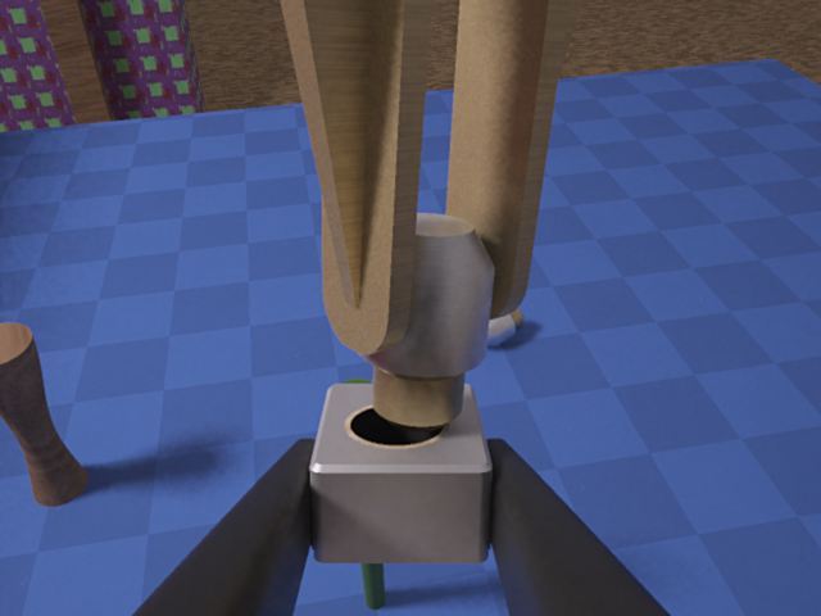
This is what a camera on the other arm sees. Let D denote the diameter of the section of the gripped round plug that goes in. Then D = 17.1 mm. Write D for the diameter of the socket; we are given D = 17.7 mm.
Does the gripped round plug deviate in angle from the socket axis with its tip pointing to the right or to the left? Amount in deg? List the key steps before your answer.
Tip at [416, 415]
30 mm back along its center line: [426, 264]
If it were straight, that would be at [417, 261]
The difference has a component of 9.2 px to the right
At about 5.68 px/mm, that's 9.2 / 5.68 = 1.6 mm
Its back end leans asin(1.6 / 30) = 3° that way, so its tip points to the left
So: 3° left
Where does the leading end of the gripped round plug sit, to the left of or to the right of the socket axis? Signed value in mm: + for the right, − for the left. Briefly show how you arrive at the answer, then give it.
Tip at [416, 415], socket at [396, 424]
Gap along the axis ≈ 0.9 mm
Pushed straight in, it lands at [416, 419]
Its miss has a component of 19.4 px to the right
Scale that way ≈ 5.3 px/mm
Offset = 19.4 / 5.3 = 3.7 mm
So: +3.7
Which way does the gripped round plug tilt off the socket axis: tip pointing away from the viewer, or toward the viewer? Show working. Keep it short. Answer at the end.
If it were straight, the gripped round plug would be seen about 65° from end-on
It's seen about 61° from end-on
Its back end leans 65 - 61 = 4° toward the viewer, so its tip points away from the viewer
So: away
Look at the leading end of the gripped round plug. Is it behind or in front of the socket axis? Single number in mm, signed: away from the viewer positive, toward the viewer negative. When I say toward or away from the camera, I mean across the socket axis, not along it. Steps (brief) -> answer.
Tip at [416, 415], socket at [396, 424]
Gap along the axis ≈ 0.9 mm
Pushed straight in, it lands at [416, 419]
Its miss has a component of 4.5 px away from the viewer
Scale that way ≈ 2.33 px/mm
Offset = 4.5 / 2.33 = 1.9 mm
So: +1.9
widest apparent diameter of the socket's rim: 94 px
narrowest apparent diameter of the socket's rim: 42 px
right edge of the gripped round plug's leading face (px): [447, 417]
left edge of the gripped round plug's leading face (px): [385, 413]
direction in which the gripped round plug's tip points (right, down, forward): [-0.05, 0.93, 0.37]
